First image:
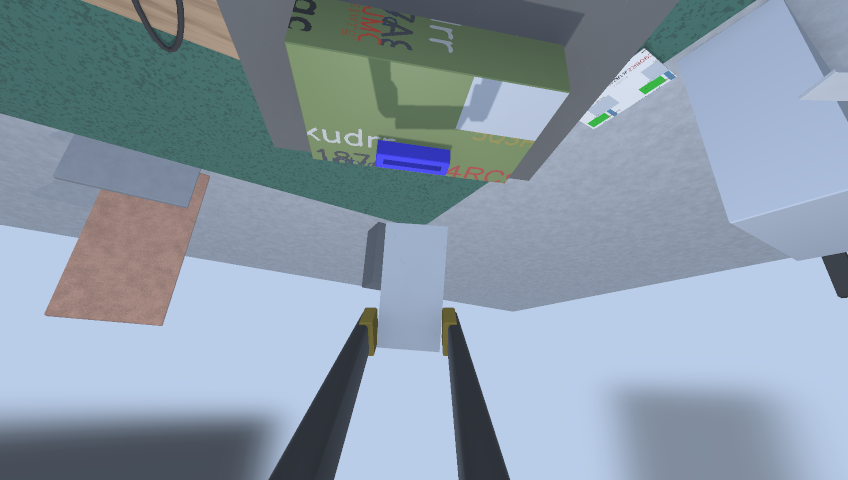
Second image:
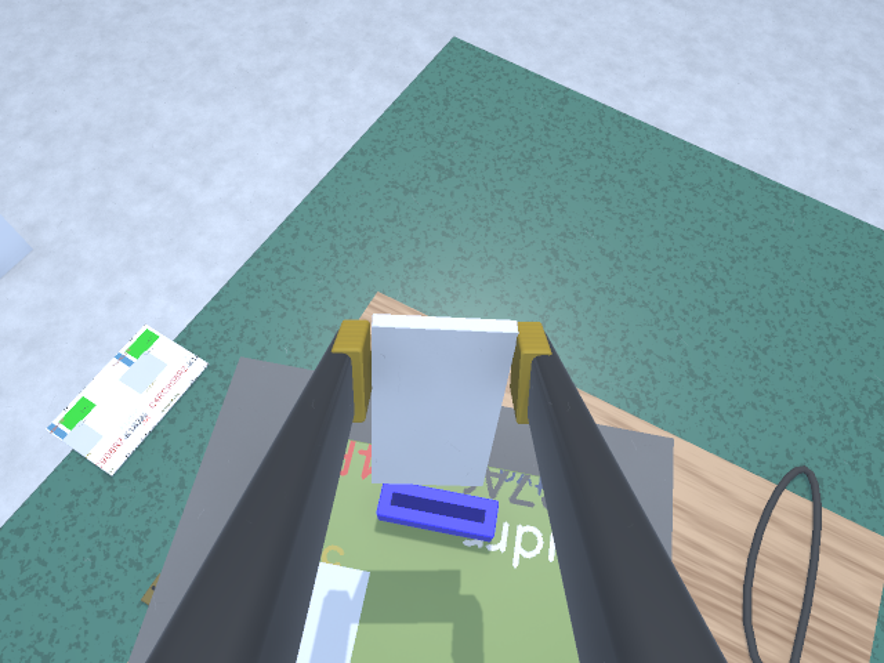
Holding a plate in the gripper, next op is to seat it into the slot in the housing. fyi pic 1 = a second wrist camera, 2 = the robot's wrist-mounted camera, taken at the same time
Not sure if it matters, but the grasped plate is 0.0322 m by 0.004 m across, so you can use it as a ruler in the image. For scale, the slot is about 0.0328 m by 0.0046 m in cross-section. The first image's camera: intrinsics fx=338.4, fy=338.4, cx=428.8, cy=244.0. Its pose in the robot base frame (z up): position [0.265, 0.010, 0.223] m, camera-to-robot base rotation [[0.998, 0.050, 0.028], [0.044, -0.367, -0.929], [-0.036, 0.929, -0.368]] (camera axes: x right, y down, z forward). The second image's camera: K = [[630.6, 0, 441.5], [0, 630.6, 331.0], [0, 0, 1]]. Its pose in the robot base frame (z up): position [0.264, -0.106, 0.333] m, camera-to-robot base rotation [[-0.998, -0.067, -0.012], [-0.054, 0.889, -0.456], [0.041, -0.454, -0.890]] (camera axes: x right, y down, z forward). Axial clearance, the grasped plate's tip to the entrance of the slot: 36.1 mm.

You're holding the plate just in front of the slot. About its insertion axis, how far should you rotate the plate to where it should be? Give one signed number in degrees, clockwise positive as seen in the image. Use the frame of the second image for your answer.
+10°
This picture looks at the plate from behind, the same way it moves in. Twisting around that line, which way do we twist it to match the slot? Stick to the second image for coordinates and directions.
Clockwise.
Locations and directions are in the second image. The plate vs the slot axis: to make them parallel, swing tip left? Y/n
No
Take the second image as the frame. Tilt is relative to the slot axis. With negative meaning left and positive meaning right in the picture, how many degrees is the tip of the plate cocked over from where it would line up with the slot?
-2°
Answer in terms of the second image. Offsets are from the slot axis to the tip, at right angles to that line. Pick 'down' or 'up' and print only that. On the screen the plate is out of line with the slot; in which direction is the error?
up
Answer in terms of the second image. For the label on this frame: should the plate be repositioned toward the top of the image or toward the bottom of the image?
Bottom
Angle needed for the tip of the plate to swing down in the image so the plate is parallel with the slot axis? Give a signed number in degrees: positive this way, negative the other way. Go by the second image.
-18
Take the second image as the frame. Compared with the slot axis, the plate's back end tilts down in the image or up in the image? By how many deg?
Up, 18°
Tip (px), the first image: [417, 224]
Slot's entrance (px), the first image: [412, 165]
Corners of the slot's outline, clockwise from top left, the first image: [383, 159], [441, 166], [440, 171], [383, 163]
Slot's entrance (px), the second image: [438, 507]
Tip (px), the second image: [427, 479]
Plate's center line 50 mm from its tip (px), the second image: [440, 366]
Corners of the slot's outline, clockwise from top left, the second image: [392, 491], [486, 510], [484, 523], [389, 505]
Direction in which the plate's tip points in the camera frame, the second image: [-0.08, 0.70, 0.71]
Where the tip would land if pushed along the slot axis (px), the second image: [425, 504]
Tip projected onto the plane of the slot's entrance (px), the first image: [420, 166]
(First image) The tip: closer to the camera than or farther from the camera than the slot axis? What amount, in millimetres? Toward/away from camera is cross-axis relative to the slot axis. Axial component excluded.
Farther, 1 mm
